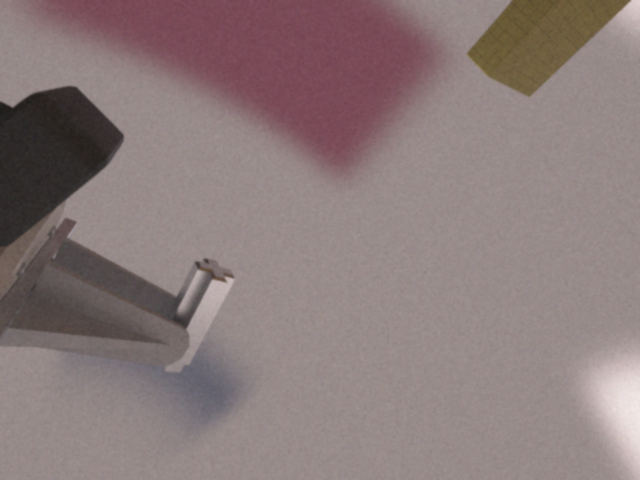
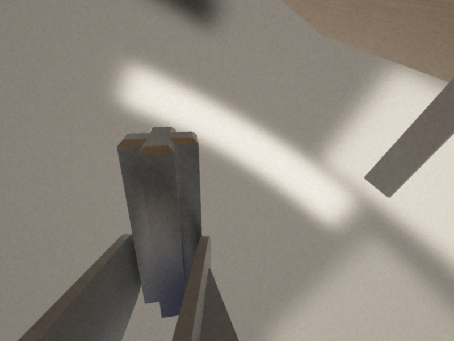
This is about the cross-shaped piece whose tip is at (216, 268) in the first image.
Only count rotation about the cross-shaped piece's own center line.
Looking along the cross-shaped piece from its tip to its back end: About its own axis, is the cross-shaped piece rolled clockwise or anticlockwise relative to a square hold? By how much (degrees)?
Anticlockwise, 11°
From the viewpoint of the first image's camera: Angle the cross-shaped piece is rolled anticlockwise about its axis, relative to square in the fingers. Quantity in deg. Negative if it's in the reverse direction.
11
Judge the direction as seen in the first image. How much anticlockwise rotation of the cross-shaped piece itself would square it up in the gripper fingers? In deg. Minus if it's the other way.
-11
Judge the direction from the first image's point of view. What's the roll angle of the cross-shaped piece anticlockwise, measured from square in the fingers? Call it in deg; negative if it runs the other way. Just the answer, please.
11
